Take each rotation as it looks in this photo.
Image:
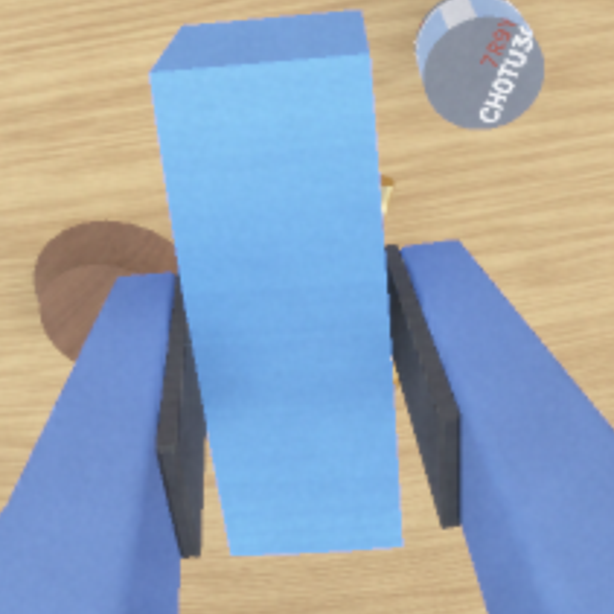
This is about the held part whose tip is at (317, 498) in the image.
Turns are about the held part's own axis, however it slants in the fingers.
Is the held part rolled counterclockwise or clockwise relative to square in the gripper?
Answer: clockwise
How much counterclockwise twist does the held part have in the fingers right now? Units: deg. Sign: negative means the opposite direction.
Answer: -5
